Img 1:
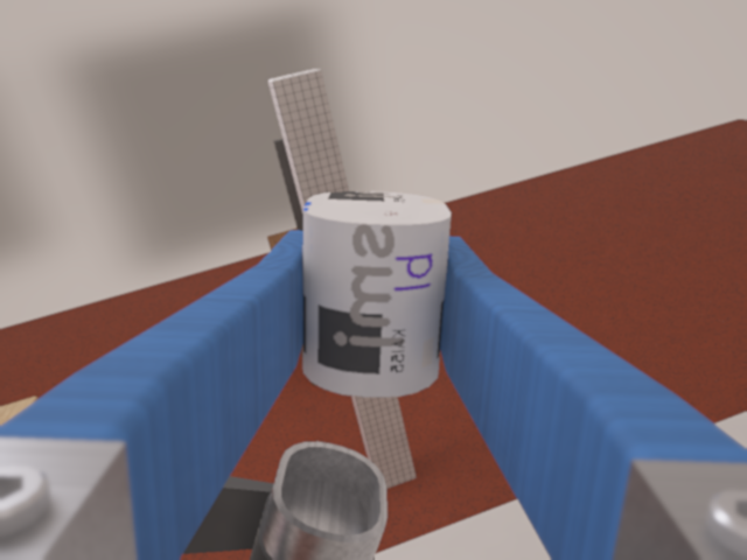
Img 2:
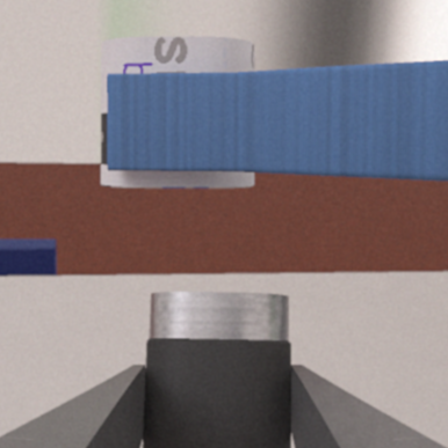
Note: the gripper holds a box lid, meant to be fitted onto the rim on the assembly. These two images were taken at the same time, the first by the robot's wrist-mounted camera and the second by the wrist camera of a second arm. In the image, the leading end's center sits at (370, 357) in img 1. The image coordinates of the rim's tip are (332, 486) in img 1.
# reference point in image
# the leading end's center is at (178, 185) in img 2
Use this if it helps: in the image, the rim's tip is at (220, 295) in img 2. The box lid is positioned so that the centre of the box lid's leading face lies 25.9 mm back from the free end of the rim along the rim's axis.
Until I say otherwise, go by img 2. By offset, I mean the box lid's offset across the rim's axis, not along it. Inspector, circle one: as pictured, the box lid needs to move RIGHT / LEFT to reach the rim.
Right
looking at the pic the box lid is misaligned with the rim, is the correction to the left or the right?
to the right
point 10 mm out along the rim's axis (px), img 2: (220, 252)
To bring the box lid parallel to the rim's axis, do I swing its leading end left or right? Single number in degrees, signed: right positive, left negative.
-1
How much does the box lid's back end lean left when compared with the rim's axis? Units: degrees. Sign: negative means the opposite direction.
1
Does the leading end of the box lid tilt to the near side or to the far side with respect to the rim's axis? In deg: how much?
far side, 14°
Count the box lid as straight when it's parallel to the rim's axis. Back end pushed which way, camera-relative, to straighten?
Away from the camera.
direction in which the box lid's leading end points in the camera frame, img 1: [-0.04, 0.95, 0.30]
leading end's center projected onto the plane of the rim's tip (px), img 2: (174, 295)
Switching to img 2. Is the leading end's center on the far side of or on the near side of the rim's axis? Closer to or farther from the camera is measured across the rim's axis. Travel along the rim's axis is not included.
far side
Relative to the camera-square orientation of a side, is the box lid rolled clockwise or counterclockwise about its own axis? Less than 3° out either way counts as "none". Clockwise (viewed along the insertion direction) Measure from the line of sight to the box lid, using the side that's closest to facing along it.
clockwise
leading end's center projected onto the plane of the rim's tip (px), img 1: (338, 458)
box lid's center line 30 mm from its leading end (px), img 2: (178, 58)
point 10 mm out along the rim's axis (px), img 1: (345, 446)
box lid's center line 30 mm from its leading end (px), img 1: (376, 220)
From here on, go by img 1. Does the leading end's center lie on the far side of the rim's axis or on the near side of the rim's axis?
far side
